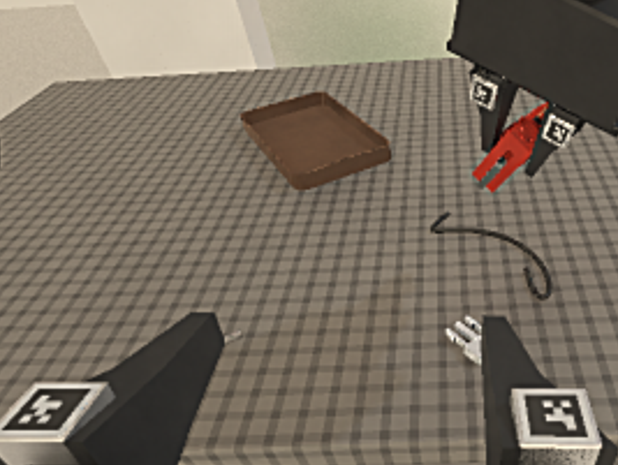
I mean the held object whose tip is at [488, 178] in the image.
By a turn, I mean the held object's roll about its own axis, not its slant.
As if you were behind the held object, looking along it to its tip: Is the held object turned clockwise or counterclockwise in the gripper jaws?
Counterclockwise

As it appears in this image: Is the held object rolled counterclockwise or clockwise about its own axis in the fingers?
Clockwise
